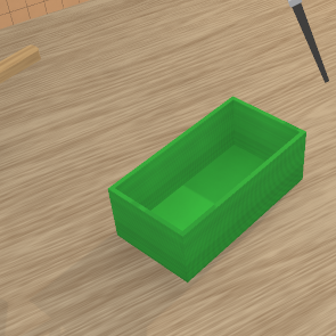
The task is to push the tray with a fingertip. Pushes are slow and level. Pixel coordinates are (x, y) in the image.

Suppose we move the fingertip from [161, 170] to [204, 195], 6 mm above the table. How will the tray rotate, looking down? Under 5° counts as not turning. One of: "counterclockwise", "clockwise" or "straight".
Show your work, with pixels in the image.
In the image, it goes mostly right.
The center of mass is at [211, 189]. Projected to the push's height, it's at [212, 201].
The push's line passes through the center of mass.
Pushing right, through the center of mass, slides it with almost no turn.
Answer: straight
